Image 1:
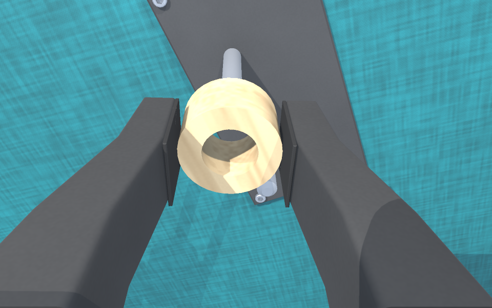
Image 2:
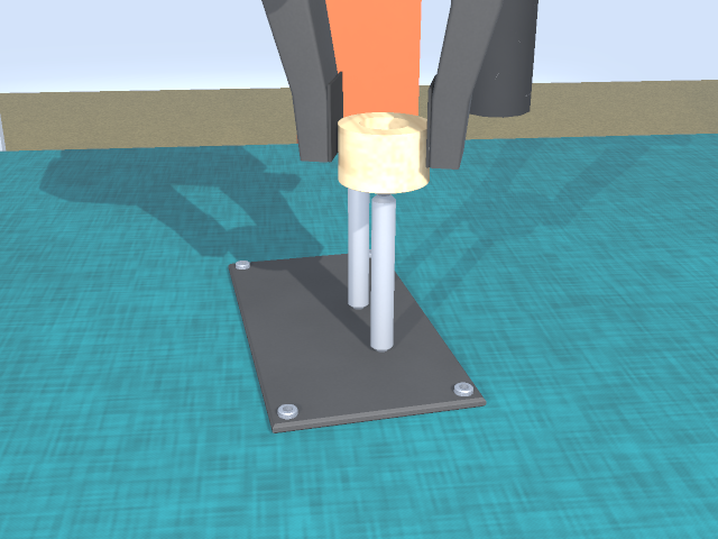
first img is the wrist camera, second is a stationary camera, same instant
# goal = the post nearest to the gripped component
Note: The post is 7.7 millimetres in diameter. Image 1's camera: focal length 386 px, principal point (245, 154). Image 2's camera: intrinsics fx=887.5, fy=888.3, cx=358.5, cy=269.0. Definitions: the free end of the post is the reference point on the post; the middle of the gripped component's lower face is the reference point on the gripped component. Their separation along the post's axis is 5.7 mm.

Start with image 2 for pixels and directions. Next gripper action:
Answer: It's lined up and straight, so guide it straight on.
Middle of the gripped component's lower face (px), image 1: (230, 120)
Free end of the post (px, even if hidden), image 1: (231, 118)
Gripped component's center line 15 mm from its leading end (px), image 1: (230, 147)
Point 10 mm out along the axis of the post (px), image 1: (231, 135)
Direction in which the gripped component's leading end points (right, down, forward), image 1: [-0.02, -0.58, 0.82]
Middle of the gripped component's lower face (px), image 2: (383, 179)
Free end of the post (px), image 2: (383, 194)
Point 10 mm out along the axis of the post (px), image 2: (384, 163)
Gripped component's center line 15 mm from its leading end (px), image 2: (384, 132)
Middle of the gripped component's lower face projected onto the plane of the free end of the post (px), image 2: (383, 196)
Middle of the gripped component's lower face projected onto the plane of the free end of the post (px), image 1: (230, 111)

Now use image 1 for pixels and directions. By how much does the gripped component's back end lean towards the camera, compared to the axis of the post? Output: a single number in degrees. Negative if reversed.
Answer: 0
